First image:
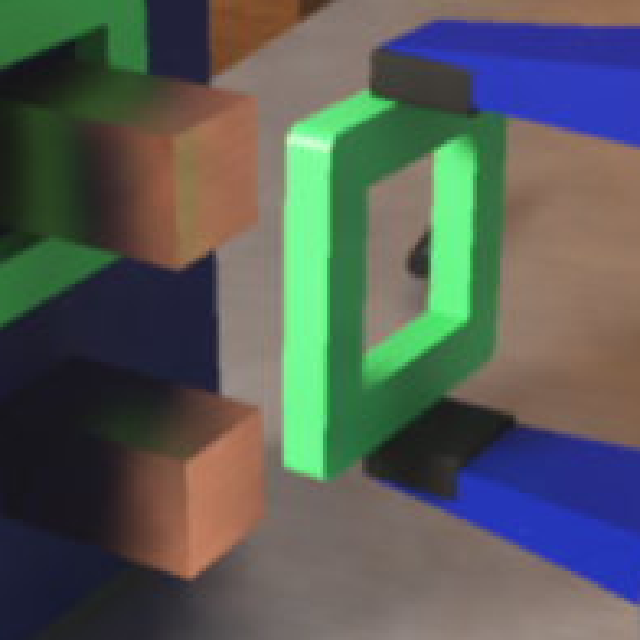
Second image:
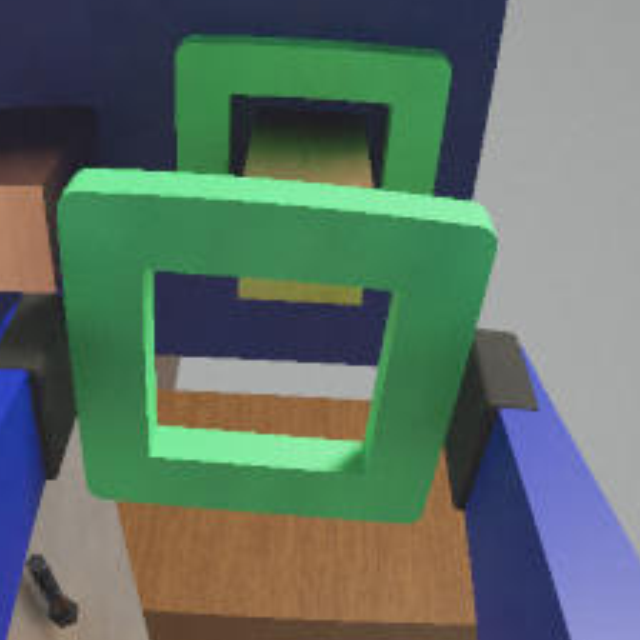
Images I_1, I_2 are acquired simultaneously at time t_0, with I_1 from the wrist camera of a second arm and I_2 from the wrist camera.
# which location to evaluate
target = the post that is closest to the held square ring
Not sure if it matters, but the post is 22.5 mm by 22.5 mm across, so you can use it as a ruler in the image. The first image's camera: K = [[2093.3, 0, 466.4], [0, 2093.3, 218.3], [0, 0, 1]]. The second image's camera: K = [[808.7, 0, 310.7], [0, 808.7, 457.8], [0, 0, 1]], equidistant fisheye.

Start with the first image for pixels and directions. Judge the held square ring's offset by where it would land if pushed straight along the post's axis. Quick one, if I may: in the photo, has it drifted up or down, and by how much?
Down, 4 mm
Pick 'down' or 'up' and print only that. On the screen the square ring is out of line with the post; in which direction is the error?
down
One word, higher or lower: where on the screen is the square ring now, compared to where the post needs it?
lower
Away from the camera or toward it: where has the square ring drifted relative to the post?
Away from it
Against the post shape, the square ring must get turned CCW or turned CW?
CCW
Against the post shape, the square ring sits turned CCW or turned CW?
CW
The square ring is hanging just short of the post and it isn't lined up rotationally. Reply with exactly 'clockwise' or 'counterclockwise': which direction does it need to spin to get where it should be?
counterclockwise
